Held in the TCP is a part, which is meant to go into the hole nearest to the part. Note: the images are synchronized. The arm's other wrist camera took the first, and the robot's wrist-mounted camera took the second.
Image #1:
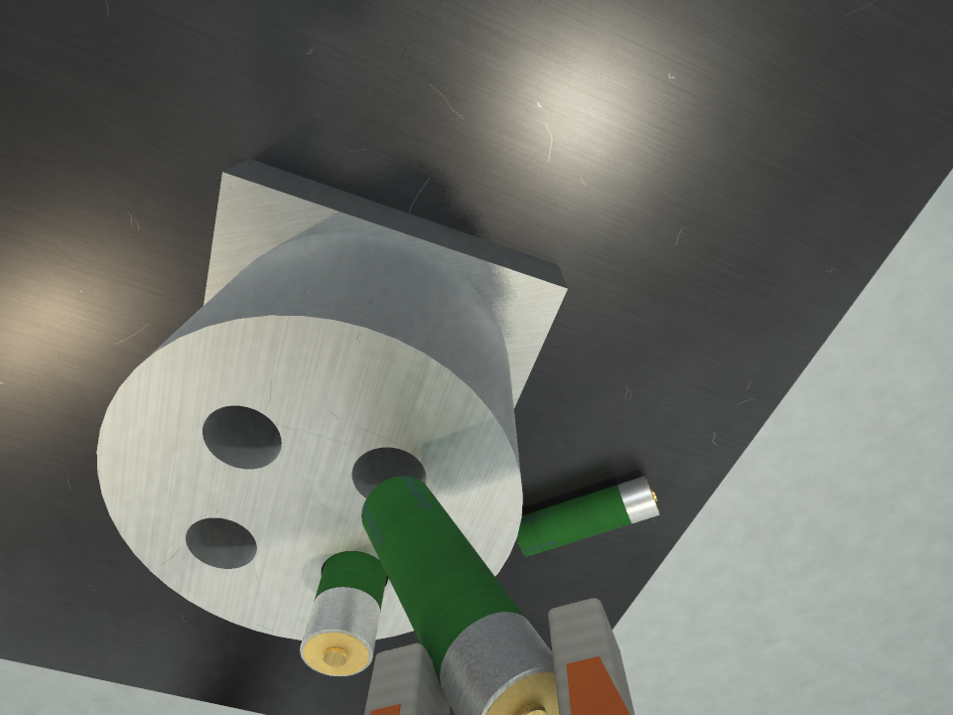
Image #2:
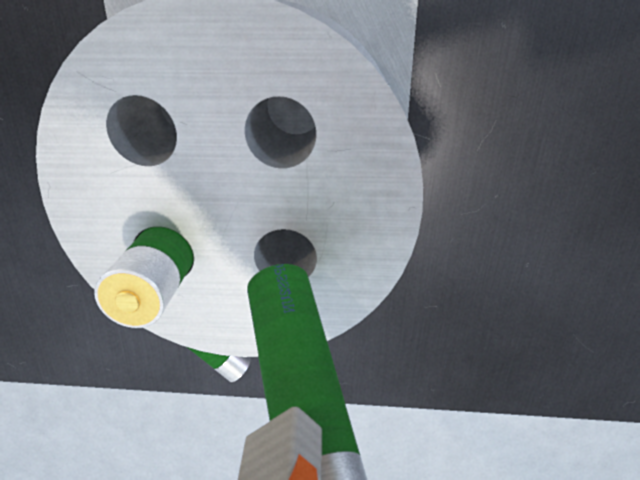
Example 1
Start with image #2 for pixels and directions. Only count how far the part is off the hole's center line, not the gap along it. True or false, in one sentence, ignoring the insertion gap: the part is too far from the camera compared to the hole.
True, it is too far from the camera.
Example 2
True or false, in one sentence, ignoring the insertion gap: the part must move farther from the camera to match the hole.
False, it must not move farther from the camera.
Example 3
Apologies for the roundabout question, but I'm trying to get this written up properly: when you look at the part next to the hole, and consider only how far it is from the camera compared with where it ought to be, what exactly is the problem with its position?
It's too far from the camera
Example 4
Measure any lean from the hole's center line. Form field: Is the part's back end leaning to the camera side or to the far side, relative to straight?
The back end leans 17° to the far side.
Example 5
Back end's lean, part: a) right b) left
a
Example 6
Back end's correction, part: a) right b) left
b
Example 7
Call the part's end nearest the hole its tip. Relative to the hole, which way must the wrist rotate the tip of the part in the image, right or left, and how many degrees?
Right, 21 degrees
